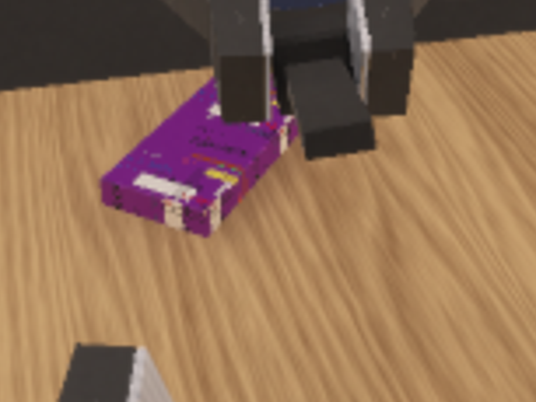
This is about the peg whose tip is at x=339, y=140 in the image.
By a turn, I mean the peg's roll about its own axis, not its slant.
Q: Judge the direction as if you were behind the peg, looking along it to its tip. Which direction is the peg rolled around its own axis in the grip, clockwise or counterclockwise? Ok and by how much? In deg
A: 7° clockwise

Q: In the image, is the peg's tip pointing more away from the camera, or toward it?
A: Toward
